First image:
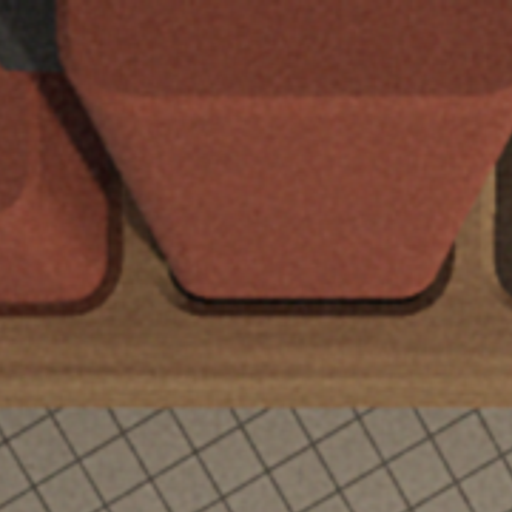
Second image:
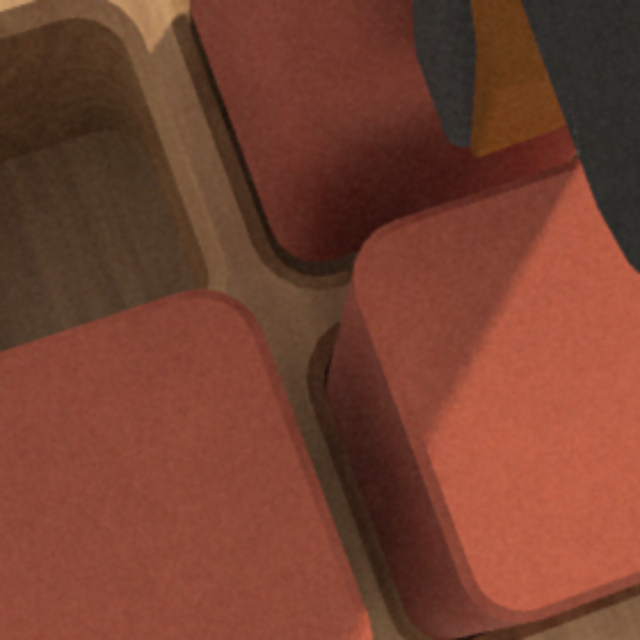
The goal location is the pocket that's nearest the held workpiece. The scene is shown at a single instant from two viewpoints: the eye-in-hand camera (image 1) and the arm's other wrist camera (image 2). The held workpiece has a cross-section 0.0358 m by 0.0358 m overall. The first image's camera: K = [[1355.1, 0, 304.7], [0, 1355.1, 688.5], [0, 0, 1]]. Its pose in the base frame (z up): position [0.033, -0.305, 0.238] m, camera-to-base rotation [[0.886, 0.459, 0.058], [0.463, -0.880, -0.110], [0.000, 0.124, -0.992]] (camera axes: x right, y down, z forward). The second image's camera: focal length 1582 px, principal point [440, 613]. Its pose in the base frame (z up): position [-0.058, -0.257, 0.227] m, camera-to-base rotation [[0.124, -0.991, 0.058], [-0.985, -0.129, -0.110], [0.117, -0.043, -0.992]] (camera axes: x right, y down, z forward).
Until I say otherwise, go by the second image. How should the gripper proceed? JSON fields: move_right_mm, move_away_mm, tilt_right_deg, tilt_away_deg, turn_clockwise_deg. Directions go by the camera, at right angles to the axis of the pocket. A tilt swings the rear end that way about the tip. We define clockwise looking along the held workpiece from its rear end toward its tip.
{"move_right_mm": 0.2, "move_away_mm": -0.4, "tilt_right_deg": 0, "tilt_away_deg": 0, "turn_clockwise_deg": 0}
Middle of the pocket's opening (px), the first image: [302, 159]
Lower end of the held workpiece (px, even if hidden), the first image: [305, 158]
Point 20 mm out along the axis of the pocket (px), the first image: [301, 114]
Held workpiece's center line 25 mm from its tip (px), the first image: [305, 100]
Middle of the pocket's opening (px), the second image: [383, 82]
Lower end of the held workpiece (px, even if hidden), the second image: [382, 78]
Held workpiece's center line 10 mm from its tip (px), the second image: [389, 42]
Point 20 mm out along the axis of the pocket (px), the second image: [399, 6]
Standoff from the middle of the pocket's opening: 0.2 mm
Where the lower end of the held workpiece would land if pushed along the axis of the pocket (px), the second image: [382, 78]
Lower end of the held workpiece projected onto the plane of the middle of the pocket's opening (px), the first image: [305, 159]
